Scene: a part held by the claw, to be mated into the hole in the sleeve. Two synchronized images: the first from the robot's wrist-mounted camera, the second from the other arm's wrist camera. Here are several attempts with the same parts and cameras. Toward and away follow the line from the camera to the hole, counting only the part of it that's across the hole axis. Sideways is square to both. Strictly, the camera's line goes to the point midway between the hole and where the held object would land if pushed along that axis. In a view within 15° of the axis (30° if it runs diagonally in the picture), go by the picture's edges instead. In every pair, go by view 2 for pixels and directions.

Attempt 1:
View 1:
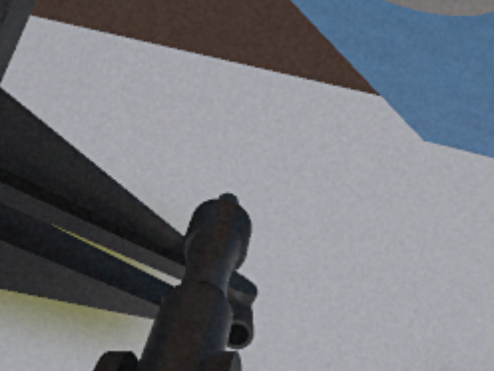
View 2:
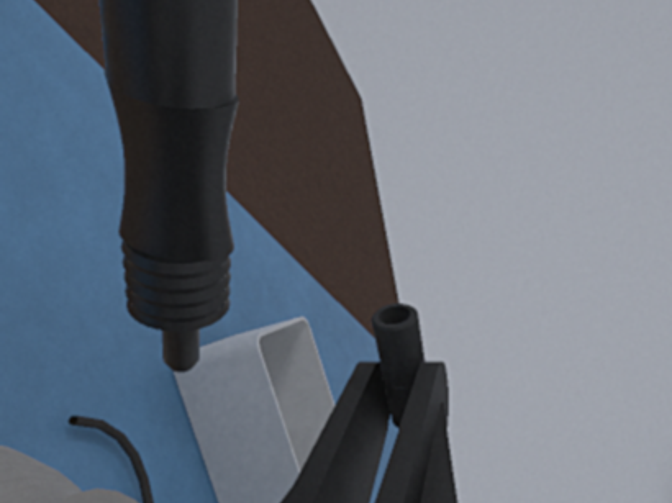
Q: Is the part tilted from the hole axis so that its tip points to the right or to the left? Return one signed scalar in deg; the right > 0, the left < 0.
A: -16

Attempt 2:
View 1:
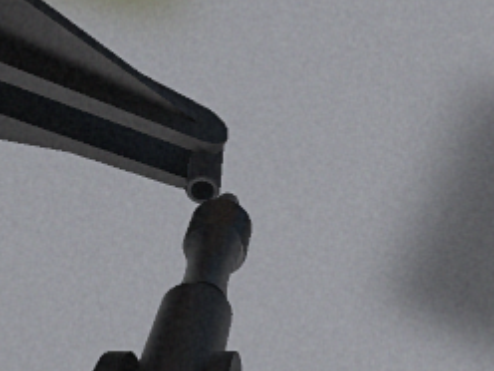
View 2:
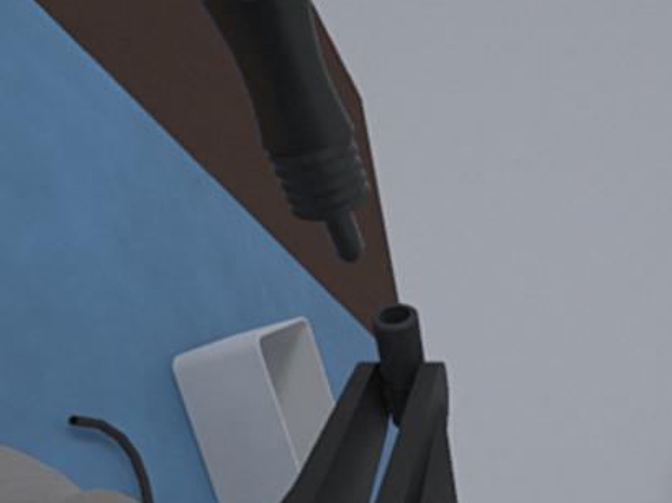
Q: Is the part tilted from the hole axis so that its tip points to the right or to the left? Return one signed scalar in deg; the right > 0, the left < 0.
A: 7

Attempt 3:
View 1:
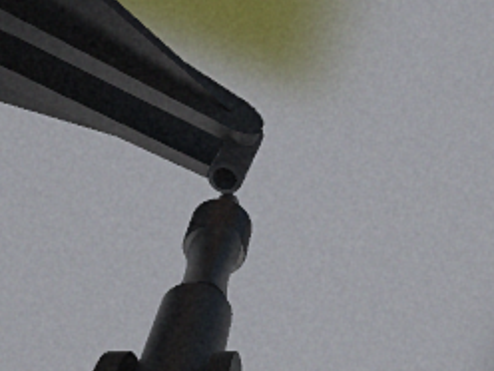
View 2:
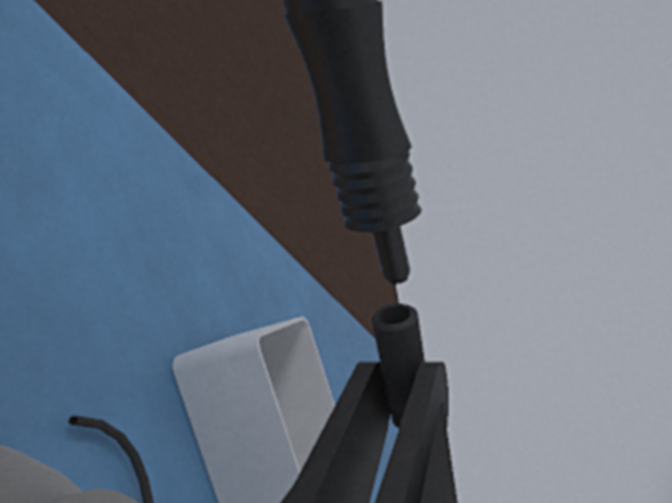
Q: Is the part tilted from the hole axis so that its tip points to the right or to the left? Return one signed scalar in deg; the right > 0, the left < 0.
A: 4
